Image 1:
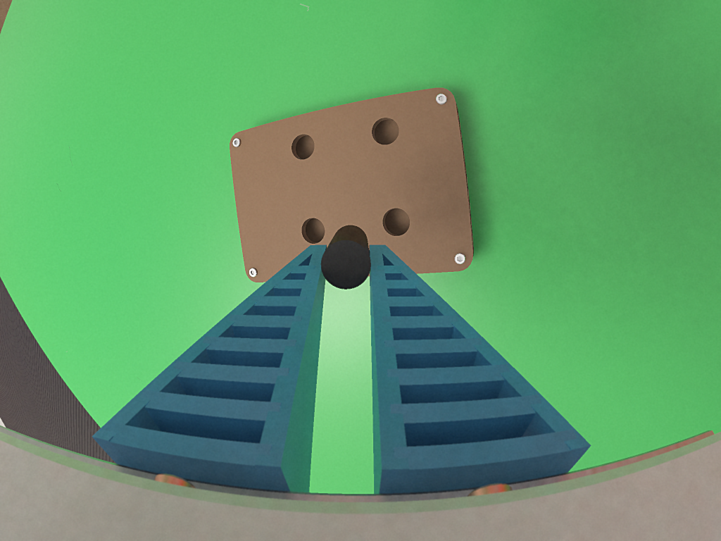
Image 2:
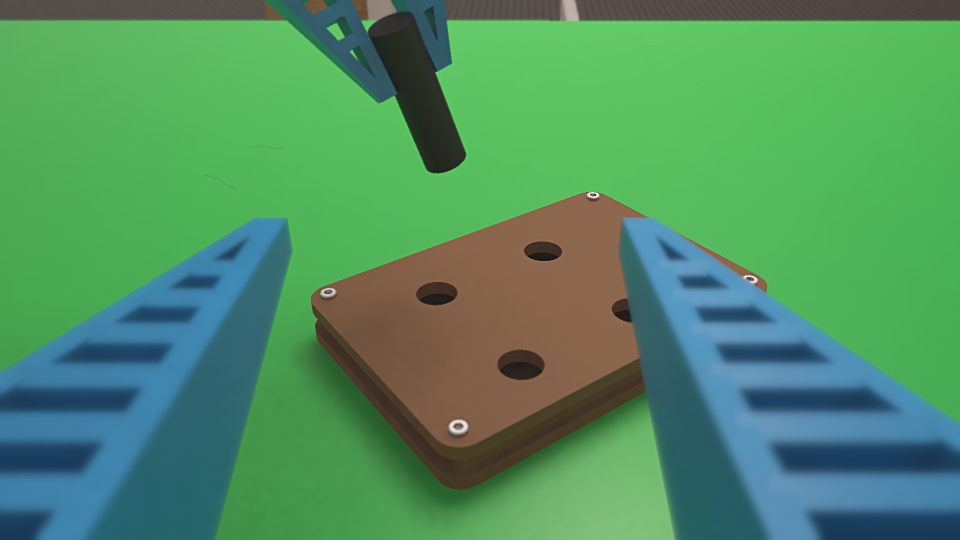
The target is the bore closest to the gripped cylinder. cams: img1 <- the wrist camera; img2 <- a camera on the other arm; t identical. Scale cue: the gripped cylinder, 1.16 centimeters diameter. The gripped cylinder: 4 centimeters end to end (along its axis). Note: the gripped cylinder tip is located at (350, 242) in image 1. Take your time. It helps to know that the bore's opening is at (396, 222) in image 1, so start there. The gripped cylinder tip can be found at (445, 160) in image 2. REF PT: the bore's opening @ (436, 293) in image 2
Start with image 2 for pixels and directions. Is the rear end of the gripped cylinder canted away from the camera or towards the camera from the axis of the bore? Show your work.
If it were straight, the gripped cylinder would be seen about 66° from end-on
It's seen about 59° from end-on
Its rear end leans 66 - 59 = 7° towards the camera, so its tip points away from the camera
So: Towards
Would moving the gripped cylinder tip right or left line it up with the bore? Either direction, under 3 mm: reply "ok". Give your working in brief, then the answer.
Tip at (445, 160), bore at (436, 293)
Gap along the axis ≈ 38.4 mm
Pushed straight in, it lands at (450, 280)
Its miss has a component of 14.4 px right
Scale that way ≈ 3.45 px/mm
Offset = 14.4 / 3.45 = 4.2 mm
So: Left
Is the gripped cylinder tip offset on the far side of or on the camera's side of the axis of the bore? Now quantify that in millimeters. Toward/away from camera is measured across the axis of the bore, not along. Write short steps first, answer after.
Image 2: tip at (445, 160), bore at (436, 293)
Image 1: tip at (350, 242), bore at (396, 222)
Let g be the gap along the axis, d the offset away from image 2's camera, and s the offset to the right in image 2
s ≈ 4.2 mm
In image 2 it looks 35.4 mm out along the axis: 0.83 g + 0.56 d - 0.01 s = 35.4
In image 1 it looks 2.1 mm across the axis (down is positive): 0.74 d - 0.67 s = 2.1
Solving: g = 38.2 mm, d = 6.6 mm
So: Far side, 6.6 mm
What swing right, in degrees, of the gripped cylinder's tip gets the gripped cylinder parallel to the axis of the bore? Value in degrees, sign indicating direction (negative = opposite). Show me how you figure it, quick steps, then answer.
Tip at (445, 160)
30 mm back along its center line: (405, 60)
If it were straight, that would be at (441, 47)
The difference has a component of 36.2 px left
At about 4.11 px/mm, that's 36.2 / 4.11 = 8.8 mm
Its rear end leans asin(8.8 / 30) = 17° that way, so its tip points right
So: -17
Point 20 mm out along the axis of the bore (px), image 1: (383, 225)
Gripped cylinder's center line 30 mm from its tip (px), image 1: (347, 257)
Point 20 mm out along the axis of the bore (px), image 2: (433, 232)
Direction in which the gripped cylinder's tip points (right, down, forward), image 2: [0.30, 0.72, 0.63]
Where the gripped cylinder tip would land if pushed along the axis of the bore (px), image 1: (381, 231)
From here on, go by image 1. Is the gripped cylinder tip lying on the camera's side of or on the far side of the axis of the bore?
Far side
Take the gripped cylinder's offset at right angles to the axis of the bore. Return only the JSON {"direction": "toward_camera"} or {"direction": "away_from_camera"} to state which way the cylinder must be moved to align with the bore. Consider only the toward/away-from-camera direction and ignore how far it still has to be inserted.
{"direction": "toward_camera"}
